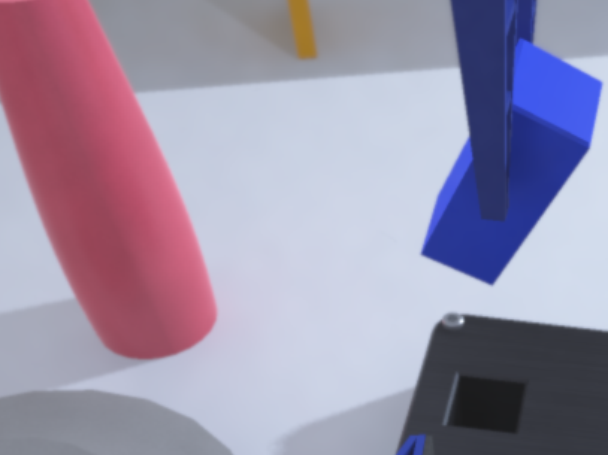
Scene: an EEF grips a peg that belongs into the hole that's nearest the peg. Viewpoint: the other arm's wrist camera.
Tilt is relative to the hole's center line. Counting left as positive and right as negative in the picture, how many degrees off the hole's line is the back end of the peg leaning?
-21.6°

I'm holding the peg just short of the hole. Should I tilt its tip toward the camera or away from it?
Toward the camera.

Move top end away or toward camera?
away

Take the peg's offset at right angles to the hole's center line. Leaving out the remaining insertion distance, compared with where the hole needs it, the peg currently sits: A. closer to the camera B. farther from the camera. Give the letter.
B

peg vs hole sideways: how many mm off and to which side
4.3 mm, left

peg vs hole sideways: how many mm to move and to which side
4.3 mm, right

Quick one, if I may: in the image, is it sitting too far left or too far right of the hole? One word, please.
left
